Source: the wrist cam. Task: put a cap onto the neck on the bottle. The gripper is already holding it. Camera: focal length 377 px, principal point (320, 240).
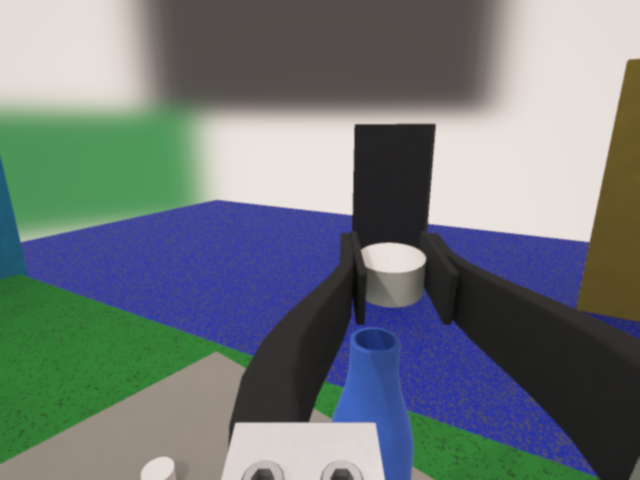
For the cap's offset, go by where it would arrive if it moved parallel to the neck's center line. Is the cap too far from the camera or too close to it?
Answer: Too far from the camera, by 2.3 mm.
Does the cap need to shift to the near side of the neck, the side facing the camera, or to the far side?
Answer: near
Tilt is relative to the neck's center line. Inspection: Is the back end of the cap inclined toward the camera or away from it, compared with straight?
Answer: The back end is inclined 7° toward the camera.
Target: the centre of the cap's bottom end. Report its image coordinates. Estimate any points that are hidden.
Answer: (389, 290)
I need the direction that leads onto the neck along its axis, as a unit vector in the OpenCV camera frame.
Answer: [0.00, 0.96, 0.28]
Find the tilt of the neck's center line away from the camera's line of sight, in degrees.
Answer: 59°
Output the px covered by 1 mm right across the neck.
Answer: 2.9
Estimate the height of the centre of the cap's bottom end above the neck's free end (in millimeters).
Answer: 18.2 mm
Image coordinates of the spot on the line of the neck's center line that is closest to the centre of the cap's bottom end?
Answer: (377, 291)
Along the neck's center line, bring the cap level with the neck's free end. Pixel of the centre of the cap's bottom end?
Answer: (387, 337)
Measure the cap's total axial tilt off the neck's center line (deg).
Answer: 7°
